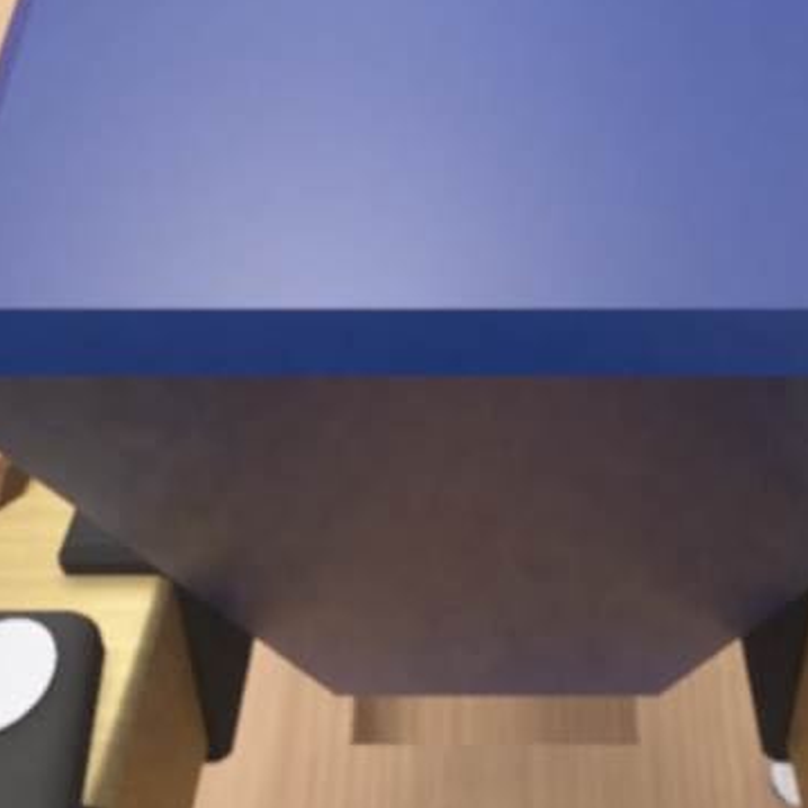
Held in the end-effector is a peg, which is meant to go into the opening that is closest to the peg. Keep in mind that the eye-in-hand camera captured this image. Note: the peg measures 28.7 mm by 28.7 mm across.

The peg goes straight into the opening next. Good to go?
Yes. It's lined up and straight, so push it straight in.

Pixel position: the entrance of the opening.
(494, 579)

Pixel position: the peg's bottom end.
(497, 521)

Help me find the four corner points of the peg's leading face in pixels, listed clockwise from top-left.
(372, 383), (622, 383), (642, 682), (352, 682)

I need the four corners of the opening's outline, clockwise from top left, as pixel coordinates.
(370, 438), (619, 438), (639, 744), (350, 744)

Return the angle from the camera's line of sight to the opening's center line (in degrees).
8 deg

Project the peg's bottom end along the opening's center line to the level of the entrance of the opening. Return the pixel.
(496, 579)

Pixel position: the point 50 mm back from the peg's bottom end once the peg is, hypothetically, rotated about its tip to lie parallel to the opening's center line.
(499, 354)

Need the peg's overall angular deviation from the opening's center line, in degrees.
0 deg
